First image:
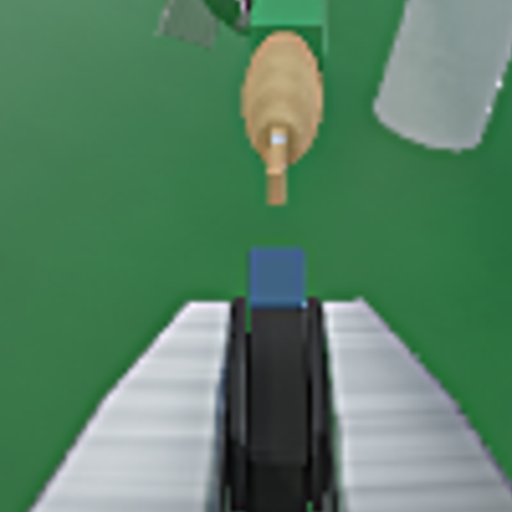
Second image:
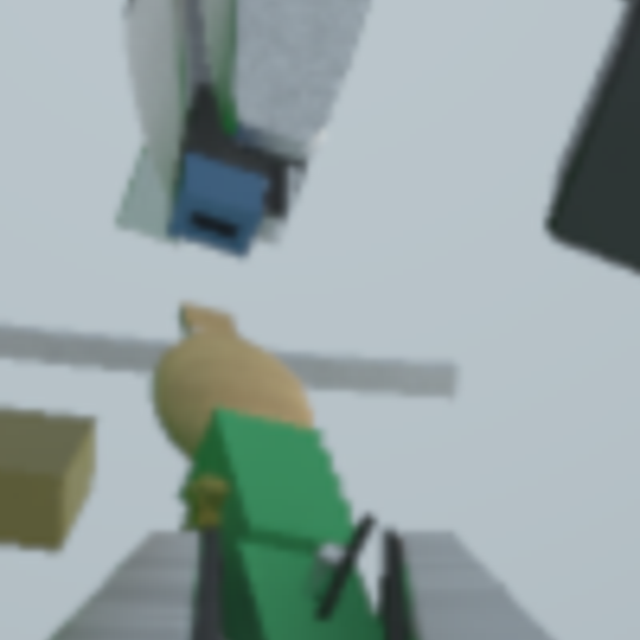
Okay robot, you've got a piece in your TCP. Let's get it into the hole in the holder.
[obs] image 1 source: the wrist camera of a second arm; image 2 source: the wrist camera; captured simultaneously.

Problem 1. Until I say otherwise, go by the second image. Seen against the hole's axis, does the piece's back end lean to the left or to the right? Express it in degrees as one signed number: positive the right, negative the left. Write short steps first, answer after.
Tip at (203, 313)
30 mm back along its center line: (279, 561)
If it were straight, that would be at (178, 564)
The difference has a component of 100.8 px to the right
At about 17.43 px/mm, that's 100.8 / 17.43 = 5.8 mm
Its back end leans asin(5.8 / 30) = 11° that way, so its tip points to the left
Final answer: 11

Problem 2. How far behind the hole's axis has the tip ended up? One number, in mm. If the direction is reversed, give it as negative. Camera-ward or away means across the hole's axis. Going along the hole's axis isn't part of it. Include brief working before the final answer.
The second image: tip at (203, 313), hole at (214, 225)
The first image: tip at (275, 190), hole at (276, 283)
Let g be the gap along the axis, d the offset away from the second image's camera, and s the offset to the right in the second image
s ≈ -0.1 mm
In the second image it looks 6.5 mm out along the axis: 0.45 g + 0.89 d = 6.5
In the first image it looks 8.3 mm out along the axis: 0.59 g + 0.19 d + 0.79 s = 8.3
Solving: g = 14.2 mm, d = 0.1 mm
Final answer: 0.1

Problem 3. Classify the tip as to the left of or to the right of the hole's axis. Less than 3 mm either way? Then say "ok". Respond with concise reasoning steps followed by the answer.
Tip at (203, 313), hole at (214, 225)
Gap along the axis ≈ 14.2 mm
Pushed straight in, it lands at (212, 226)
Its miss has a component of 1.4 px to the left
Scale that way ≈ 12.52 px/mm
Offset = 1.4 / 12.52 = 0.1 mm
Final answer: ok
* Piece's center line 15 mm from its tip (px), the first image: (283, 85)
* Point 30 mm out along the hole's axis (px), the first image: (275, 104)
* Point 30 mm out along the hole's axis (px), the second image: (193, 430)
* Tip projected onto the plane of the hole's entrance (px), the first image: (275, 284)
